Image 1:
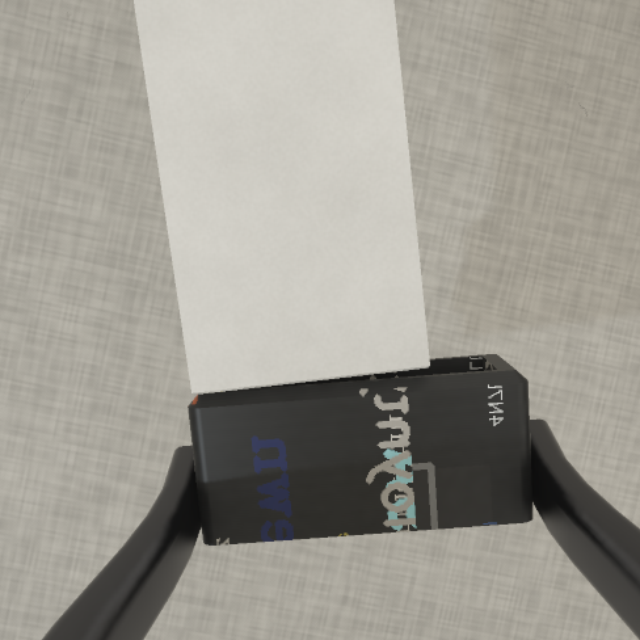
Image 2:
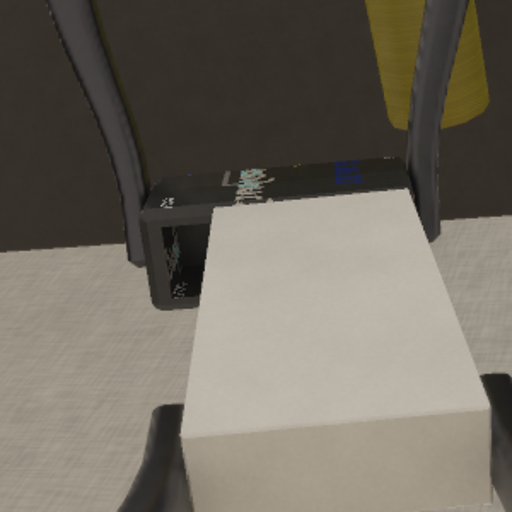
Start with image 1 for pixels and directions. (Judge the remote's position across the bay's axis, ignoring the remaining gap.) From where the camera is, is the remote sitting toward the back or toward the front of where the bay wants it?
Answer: front
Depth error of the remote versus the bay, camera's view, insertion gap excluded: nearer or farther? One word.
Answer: nearer
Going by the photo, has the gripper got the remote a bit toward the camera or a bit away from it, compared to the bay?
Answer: A bit toward the camera, 5.0 mm.
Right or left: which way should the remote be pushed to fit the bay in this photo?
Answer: It should be pushed to the right.
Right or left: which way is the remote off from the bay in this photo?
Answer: It's off to the left.
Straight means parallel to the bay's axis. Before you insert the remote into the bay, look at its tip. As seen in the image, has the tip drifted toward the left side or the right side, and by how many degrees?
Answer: The right side, 2 degrees
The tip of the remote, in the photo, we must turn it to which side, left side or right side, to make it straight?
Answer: left
